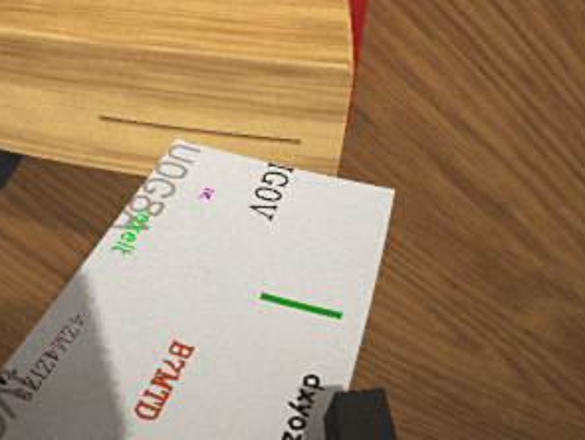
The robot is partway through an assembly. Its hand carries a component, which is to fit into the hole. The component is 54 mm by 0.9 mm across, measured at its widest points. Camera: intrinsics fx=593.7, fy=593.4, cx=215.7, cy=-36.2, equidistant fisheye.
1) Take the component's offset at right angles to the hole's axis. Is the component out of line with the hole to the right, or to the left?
right

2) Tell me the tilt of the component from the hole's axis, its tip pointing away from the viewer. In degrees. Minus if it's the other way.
+1

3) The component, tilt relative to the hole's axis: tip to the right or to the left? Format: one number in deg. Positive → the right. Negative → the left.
+12

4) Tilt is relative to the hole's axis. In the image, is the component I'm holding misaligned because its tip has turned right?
Yes

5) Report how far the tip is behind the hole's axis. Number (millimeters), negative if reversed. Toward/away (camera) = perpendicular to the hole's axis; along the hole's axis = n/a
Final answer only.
-8.5

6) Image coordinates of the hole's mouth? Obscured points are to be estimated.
(196, 131)

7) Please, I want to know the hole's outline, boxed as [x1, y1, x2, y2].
[99, 115, 299, 145]

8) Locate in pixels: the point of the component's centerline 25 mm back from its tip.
(248, 239)

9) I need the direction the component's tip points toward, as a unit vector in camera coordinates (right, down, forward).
[0.36, -0.34, 0.87]

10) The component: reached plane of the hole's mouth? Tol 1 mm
no

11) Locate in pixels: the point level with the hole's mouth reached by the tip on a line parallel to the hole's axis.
(286, 124)
